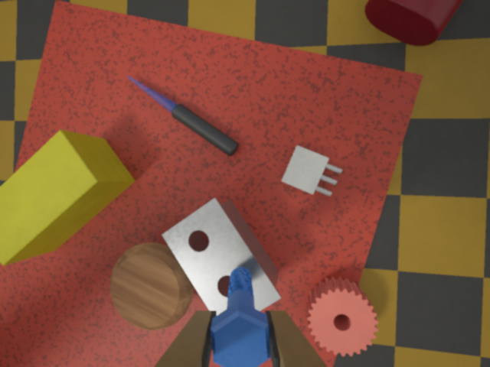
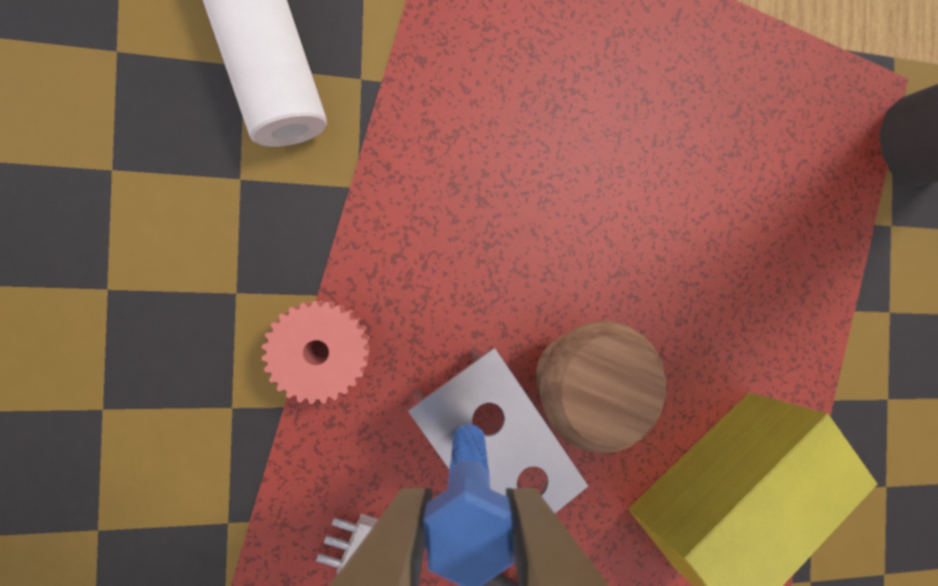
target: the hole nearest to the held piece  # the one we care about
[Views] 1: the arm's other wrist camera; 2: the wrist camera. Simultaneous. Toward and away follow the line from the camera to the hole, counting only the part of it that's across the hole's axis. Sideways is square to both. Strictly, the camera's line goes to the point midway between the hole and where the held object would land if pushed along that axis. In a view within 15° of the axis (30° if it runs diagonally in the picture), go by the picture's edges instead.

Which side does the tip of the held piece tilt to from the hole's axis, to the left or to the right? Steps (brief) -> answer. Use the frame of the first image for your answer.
Tip at [240, 277]
50 mm back along its center line: [240, 318]
If it were straight, that would be at [216, 318]
The difference has a component of 20.5 px to the right
At about 2.67 px/mm, that's 20.5 / 2.67 = 7.7 mm
Its tail end leans asin(7.7 / 50) = 9° that way, so its tip points to the left
Answer: Left
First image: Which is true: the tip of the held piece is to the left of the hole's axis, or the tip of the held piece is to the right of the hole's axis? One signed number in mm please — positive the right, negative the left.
3.4
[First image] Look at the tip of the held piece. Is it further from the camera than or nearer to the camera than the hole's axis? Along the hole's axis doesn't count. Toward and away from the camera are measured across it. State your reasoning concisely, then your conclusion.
The first image: tip at [240, 277], hole at [227, 286]
The second image: tip at [469, 440], hole at [488, 419]
Let g be the gap along the axis, d the offset away from the first image's camera, and s the offset to the right in the first image
s ≈ 3.4 mm
In the first image it looks -7.8 mm out along the axis: 0.39 g + 0.92 d - 0.02 s = -7.8
In the second image it looks 0.8 mm out along the axis: 0.34 g - 0.31 d - 0.89 s = 0.8
Solving: g = 2.6 mm, d = -9.5 mm
Answer: Nearer
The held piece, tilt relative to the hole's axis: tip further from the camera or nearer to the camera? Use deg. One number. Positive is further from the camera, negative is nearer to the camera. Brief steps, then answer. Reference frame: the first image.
Tip at [240, 277]
50 mm back along its center line: [240, 318]
If it were straight, that would be at [216, 318]
The difference has a component of 12.4 px nearer to the camera
At about 2.49 px/mm, that's 12.4 / 2.49 = 5.0 mm
Its tail end leans asin(5.0 / 50) = 6° that way, so its tip points further from the camera
Answer: 6
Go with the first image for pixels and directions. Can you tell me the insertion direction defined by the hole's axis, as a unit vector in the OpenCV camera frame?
[0.18, -0.01, 0.98]
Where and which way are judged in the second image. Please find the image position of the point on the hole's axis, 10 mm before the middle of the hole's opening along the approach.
[495, 427]
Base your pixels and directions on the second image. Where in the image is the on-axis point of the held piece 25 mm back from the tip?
[469, 466]
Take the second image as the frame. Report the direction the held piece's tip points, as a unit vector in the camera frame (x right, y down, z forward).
[0.00, 0.00, 1.00]
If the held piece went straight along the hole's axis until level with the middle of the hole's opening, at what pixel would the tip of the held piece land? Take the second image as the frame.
[467, 438]
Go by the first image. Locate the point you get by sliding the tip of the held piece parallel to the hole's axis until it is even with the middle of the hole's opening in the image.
[241, 275]
